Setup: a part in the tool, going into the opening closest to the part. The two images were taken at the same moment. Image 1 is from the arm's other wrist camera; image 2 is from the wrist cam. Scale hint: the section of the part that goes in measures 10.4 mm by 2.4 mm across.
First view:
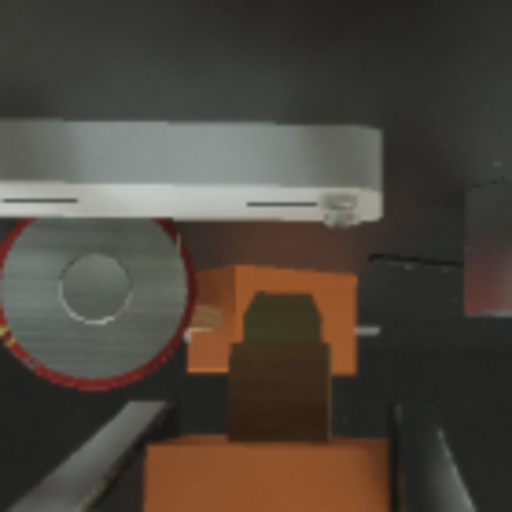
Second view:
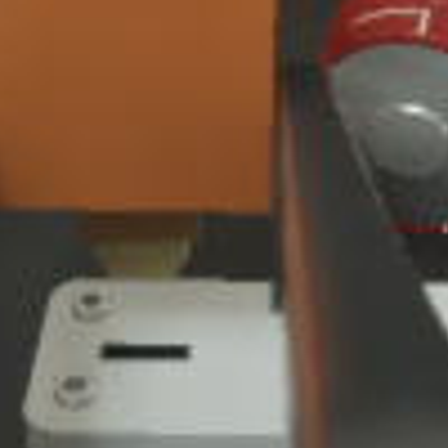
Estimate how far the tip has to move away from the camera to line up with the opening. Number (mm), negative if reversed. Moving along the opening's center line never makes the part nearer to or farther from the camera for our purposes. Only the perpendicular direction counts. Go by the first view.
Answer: 0

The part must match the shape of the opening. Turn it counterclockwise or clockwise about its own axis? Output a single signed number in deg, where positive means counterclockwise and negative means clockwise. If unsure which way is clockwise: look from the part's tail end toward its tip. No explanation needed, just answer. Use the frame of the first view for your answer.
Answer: 0.0
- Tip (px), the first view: (283,292)
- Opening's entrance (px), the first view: (286,204)
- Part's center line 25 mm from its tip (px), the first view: (278,483)
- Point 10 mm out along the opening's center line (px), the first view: (284,278)
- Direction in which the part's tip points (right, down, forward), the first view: [0.02, -0.99, 0.11]
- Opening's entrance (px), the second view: (145,352)
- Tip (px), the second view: (143,272)
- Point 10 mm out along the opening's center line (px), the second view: (143,285)
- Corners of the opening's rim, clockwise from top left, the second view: (101,343), (191,344), (189,361), (98,359)
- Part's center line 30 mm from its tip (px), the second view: (136,45)
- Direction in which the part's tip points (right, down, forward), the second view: [-0.02, 0.91, 0.41]
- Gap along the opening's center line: 12 mm
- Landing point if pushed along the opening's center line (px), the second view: (145,352)
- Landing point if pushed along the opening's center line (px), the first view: (286,204)
